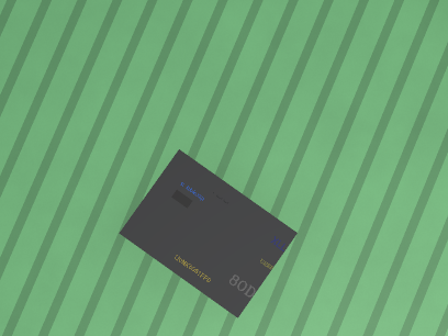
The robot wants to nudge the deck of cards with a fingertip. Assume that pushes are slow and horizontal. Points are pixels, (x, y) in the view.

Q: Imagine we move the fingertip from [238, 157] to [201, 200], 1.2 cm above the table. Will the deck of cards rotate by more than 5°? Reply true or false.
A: true
